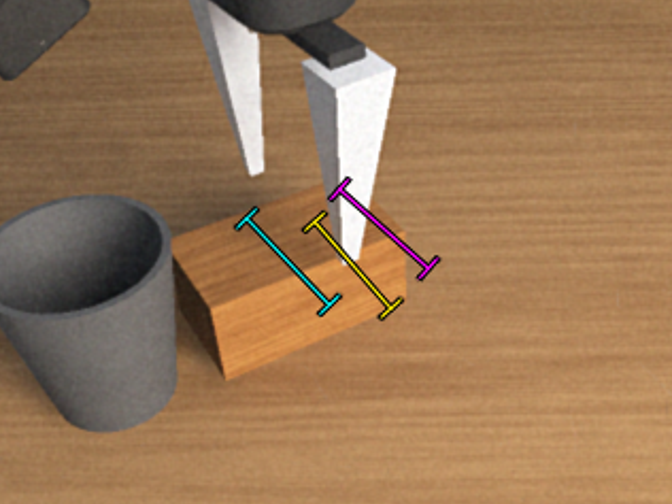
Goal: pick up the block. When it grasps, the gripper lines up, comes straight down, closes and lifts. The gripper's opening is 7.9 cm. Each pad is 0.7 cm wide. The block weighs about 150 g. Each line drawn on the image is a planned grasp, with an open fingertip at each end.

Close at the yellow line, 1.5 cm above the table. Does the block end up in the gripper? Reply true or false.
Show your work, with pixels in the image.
Open fingertips: [314, 221] and [390, 308]
Way in: clear.
The fingers overlap it by 3.0 cm from their tips.
Width at the pads: 5.4 cm
Once gripped, the pads press on it head-on.
Weight: about 150 g
Center of mass: [289, 273], 3.3 cm horizontally from the middle of where it's gripped
The pads can hold that.
Answer: true
